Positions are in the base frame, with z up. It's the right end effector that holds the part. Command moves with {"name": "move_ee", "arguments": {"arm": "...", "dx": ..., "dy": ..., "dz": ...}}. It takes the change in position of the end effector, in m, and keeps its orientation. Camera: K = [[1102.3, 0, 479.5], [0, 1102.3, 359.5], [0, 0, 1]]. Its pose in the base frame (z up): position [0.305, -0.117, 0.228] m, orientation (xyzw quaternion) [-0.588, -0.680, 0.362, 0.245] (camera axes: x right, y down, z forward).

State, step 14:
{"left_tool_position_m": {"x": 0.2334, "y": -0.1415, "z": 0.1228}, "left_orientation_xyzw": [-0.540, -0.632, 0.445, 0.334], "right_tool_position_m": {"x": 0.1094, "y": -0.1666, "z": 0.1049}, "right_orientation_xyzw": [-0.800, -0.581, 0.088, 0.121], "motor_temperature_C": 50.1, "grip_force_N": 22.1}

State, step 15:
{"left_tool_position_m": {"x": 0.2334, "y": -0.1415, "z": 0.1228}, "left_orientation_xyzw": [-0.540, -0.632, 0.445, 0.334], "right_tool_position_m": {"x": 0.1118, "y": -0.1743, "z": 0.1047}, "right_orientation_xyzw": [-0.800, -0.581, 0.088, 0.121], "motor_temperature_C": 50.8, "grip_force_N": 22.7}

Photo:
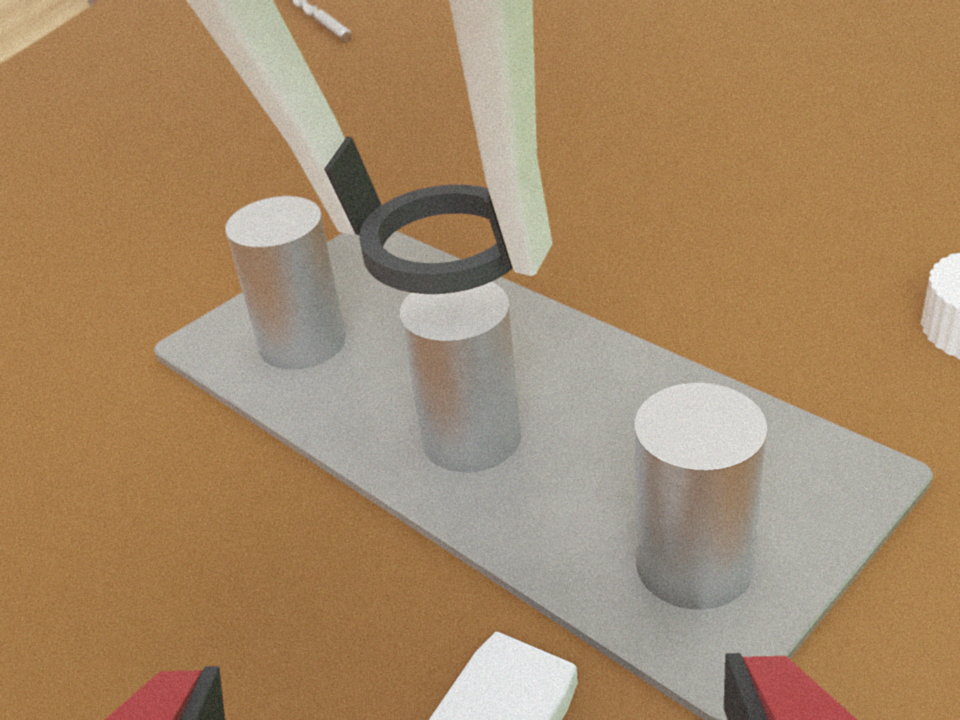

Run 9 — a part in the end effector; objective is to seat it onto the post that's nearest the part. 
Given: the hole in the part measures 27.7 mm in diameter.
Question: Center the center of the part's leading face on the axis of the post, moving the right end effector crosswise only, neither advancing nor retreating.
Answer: {"name": "move_ee", "arguments": {"arm": "right", "dx": -0.0002, "dy": 0.0001, "dz": 0.0000}}

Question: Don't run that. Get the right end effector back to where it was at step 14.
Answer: {"name": "move_ee", "arguments": {"arm": "right", "dx": -0.0024, "dy": 0.0077, "dz": 0.0002}}
